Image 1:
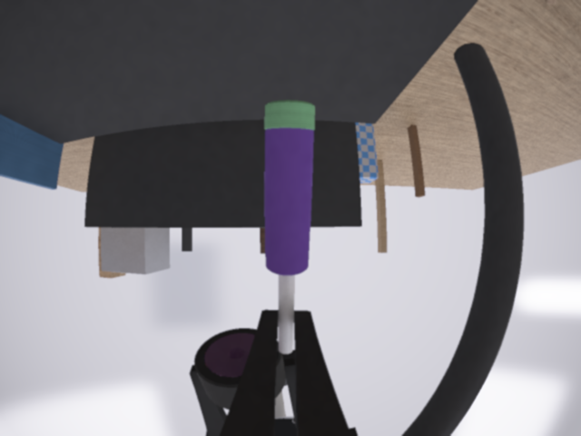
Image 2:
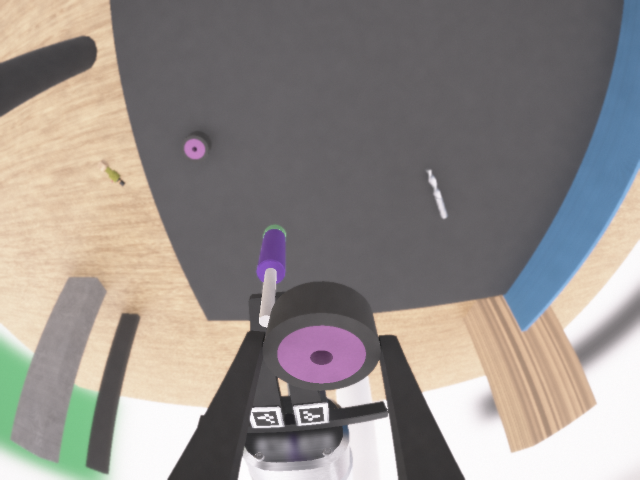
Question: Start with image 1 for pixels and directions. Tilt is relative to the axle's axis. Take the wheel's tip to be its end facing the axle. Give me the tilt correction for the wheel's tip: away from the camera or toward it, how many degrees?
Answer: Toward the camera, 3°

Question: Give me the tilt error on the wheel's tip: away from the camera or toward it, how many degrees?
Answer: Away from the camera, 3°

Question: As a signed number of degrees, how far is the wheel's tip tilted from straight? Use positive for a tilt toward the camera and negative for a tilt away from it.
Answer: -3°

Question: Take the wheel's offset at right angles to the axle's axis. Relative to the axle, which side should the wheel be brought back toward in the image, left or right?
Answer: Right

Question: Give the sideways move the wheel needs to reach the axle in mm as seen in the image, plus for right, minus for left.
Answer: +18.9 mm

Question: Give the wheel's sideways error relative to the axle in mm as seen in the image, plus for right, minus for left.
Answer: -18.9 mm

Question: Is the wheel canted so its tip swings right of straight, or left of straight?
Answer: Left

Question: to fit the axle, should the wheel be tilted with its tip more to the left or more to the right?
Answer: right

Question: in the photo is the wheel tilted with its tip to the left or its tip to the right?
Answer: left

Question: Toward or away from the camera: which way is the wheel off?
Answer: Away from the camera
